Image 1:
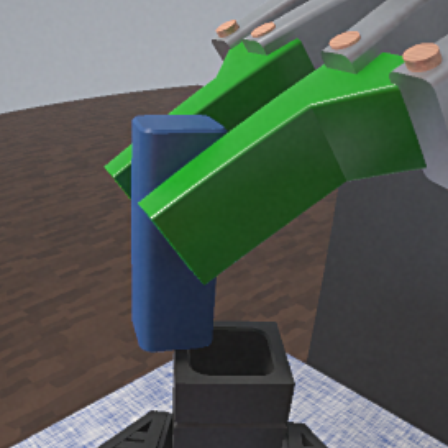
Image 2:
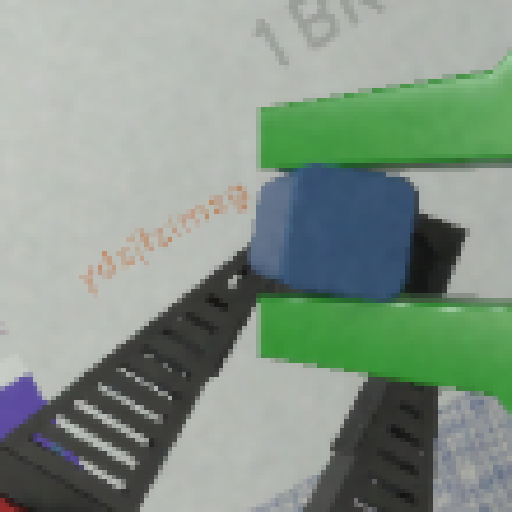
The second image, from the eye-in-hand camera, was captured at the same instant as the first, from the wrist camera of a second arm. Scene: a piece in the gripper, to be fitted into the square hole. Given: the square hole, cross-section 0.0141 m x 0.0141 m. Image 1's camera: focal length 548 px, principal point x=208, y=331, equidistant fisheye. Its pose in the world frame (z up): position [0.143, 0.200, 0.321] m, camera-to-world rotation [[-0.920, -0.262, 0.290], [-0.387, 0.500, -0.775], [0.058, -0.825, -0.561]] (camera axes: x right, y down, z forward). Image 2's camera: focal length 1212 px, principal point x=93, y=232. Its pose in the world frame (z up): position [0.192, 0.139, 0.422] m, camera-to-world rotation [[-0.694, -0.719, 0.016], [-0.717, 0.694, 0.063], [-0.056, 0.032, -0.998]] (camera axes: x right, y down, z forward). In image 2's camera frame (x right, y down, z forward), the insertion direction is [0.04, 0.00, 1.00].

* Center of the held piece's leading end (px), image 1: x=171, y=331
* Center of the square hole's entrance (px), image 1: x=230, y=349
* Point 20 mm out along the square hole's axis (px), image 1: x=240, y=243
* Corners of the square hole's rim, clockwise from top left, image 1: x=188, y=327, x=264, y=328, x=277, y=374, x=191, y=373
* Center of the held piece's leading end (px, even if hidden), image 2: x=302, y=232
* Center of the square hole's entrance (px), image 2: x=371, y=274
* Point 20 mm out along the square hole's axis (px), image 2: x=404, y=281
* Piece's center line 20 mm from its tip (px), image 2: x=325, y=232
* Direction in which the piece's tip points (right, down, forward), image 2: [0.04, 0.00, 1.00]
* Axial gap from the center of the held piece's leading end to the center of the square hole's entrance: 2.2 mm
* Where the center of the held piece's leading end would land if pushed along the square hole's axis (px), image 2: x=300, y=232
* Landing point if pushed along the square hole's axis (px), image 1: x=170, y=342
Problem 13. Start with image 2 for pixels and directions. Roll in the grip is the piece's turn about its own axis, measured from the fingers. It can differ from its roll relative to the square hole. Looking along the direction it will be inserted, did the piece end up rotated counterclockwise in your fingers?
No
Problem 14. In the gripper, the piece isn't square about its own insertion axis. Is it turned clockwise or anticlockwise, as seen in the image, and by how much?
clockwise, 9°
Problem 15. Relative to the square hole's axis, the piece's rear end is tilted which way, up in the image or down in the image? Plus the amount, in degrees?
0 degrees
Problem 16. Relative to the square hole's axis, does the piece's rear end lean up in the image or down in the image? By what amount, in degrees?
0 degrees
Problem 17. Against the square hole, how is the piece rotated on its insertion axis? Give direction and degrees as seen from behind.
Anticlockwise 11°
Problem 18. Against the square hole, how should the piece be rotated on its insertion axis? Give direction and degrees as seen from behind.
Clockwise 11°
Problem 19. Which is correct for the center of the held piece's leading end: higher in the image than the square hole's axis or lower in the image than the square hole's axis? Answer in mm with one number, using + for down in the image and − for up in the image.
-5.4
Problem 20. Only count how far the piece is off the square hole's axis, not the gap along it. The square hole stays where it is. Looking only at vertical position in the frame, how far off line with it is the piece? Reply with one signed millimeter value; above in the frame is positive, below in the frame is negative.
+5.4 mm
